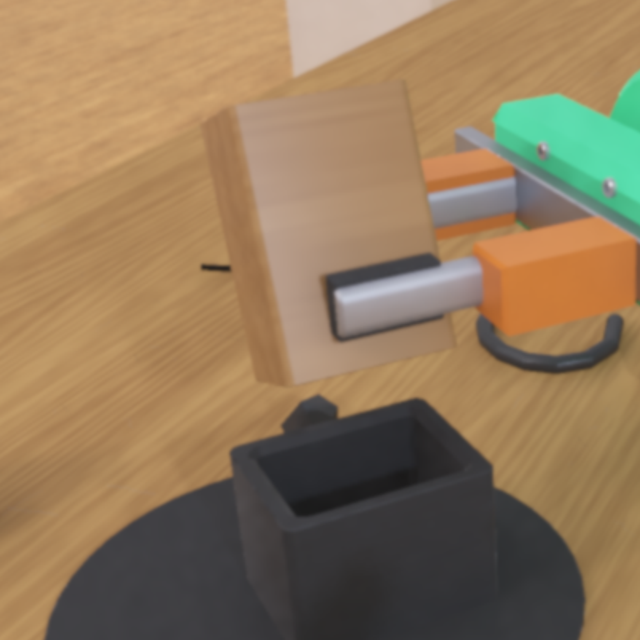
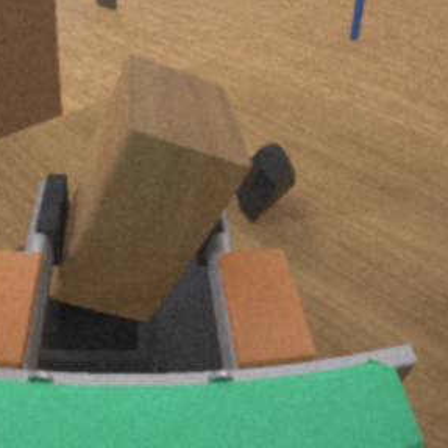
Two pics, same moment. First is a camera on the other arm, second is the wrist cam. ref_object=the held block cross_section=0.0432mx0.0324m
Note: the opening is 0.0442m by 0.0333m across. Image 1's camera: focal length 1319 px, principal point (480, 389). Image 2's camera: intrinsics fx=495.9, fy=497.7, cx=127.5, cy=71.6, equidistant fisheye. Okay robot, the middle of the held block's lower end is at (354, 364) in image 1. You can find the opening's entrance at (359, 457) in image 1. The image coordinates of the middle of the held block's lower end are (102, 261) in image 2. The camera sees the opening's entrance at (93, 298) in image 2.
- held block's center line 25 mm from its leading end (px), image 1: (334, 262)
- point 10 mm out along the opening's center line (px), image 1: (355, 422)
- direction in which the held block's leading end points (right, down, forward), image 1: [0.19, 0.97, 0.14]
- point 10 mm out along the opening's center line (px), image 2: (91, 281)
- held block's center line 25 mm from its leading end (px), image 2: (130, 208)
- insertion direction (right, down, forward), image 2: [0.00, 0.91, 0.42]
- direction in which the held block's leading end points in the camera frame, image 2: [-0.37, 0.84, 0.39]
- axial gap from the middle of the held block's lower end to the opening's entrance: 23.4 mm
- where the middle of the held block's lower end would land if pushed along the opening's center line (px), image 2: (104, 304)
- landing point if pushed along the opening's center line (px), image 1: (362, 447)
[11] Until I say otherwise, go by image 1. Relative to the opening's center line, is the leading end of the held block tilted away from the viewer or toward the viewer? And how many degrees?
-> toward, 21°
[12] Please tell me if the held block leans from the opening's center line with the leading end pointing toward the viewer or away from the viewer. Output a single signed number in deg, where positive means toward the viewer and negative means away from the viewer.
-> +21
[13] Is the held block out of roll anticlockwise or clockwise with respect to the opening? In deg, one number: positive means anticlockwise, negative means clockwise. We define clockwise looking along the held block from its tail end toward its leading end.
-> -1
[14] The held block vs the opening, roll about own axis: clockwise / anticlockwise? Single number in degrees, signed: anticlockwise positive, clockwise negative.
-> -1
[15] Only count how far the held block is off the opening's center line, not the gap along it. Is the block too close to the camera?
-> No.
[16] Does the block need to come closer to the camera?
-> Yes.
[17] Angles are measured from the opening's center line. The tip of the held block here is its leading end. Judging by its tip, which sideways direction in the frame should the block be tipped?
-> Left
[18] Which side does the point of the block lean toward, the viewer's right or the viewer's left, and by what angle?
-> The viewer's right, 7°
